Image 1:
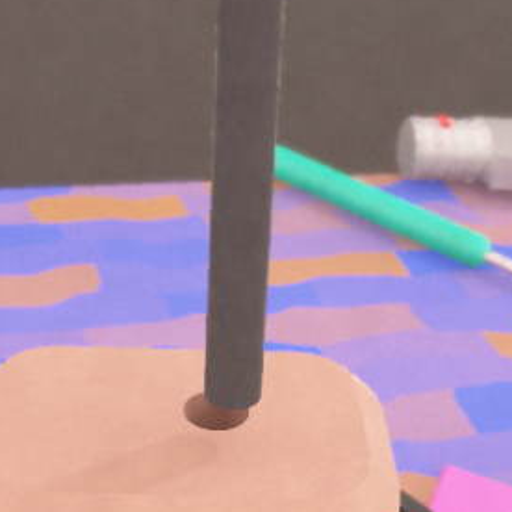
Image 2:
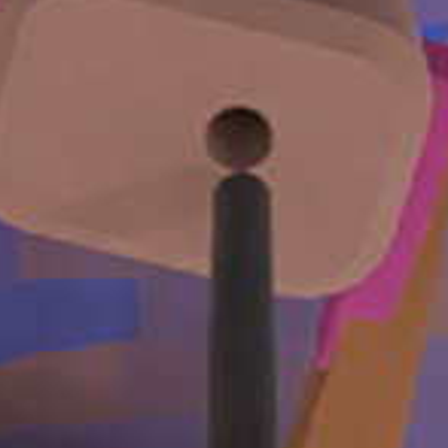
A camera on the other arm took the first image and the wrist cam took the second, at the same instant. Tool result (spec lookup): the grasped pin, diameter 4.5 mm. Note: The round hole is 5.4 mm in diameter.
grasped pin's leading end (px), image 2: (242, 198)
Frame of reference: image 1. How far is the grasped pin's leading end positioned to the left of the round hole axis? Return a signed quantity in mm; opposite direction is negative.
-1.3
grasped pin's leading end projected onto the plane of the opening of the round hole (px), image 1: (230, 434)
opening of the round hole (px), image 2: (239, 138)
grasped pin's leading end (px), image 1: (232, 392)
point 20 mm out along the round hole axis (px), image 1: (225, 189)
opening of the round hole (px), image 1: (216, 410)
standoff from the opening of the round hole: 4.0 mm
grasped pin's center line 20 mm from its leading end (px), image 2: (241, 317)
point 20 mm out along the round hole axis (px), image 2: (238, 246)
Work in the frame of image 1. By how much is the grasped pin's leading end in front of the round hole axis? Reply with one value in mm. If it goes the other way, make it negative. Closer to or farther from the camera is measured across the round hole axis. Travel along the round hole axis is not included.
3.1
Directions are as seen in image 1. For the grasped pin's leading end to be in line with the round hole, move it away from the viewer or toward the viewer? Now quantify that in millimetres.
3.1 mm away
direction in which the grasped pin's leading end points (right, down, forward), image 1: [-0.02, 0.91, 0.42]
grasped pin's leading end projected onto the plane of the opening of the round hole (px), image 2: (242, 178)
